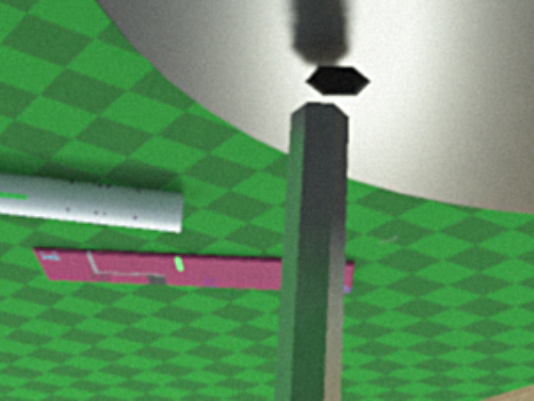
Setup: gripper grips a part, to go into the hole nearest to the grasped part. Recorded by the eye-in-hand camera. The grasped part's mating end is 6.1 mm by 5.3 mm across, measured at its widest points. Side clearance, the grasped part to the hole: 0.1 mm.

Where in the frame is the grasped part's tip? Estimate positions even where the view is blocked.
(320, 111)
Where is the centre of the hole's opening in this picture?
(338, 81)
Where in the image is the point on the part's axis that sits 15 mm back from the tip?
(314, 249)
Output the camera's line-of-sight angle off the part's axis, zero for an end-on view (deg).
62°
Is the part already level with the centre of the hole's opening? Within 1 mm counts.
no
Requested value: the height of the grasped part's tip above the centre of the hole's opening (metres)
0.004 m
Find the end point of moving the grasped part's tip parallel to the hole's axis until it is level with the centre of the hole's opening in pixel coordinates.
(321, 81)
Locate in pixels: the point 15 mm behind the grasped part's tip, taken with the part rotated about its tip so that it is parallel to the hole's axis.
(313, 246)
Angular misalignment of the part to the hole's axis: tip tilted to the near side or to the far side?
near side
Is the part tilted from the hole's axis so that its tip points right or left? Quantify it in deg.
0°
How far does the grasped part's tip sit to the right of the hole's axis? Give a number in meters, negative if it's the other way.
-0.002
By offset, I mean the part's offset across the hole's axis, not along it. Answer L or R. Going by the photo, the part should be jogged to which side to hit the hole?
R
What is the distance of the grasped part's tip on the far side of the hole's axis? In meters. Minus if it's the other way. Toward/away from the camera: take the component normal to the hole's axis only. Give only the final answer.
0.000
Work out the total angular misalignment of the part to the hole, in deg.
2°
